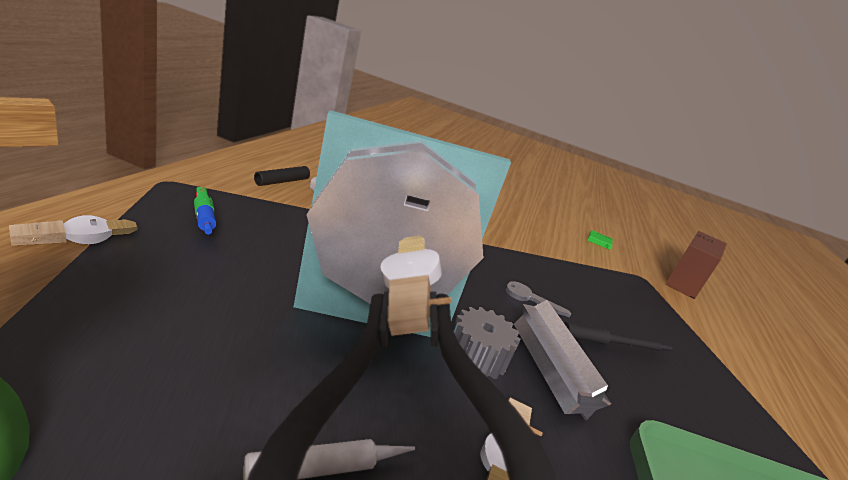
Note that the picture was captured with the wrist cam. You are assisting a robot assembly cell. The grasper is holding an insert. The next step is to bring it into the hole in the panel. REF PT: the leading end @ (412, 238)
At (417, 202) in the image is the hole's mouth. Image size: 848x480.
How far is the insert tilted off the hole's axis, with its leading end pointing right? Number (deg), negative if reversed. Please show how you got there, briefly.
Leading end at (412, 238)
50 mm back along its center line: (409, 308)
If it were straight, that would be at (409, 308)
The difference has a component of 0.0 px left
At about 3.01 px/mm, that's 0.0 / 3.01 = 0.0 mm
Its tail end leans asin(0.0 / 50) = 0° that way
Answer: 0

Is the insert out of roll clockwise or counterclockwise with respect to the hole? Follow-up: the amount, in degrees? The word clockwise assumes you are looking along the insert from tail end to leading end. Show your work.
Across its leading end, its midline runs from (406, 239) to (419, 237)
Matched to the hole, that would run from (406, 237) to (419, 240)
So it's rolled about 24° counterclockwise
Answer: counterclockwise, 24 degrees

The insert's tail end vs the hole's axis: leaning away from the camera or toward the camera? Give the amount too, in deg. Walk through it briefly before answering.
If it were straight, the insert would be seen about 28° from end-on
It's seen about 28° from end-on
Its tail end leans 28 - 28 = 0°
Answer: 0 degrees

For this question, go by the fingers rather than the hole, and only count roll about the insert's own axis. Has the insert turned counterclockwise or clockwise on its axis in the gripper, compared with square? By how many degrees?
counterclockwise, 9 degrees

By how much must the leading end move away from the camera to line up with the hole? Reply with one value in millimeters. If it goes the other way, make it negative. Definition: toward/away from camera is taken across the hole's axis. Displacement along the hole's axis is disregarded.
-5.5

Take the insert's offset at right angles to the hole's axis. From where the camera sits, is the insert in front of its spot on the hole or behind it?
behind

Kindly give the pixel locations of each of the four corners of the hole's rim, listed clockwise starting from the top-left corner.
(407, 195), (429, 201), (427, 210), (404, 204)

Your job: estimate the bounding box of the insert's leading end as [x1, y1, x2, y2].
[405, 235, 419, 242]

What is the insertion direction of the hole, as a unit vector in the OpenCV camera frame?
[0.00, -0.47, 0.88]

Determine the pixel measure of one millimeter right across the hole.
2.1

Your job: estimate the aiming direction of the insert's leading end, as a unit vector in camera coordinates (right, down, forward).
[0.00, -0.47, 0.88]

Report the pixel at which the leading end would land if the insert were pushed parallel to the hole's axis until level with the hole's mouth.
(413, 213)
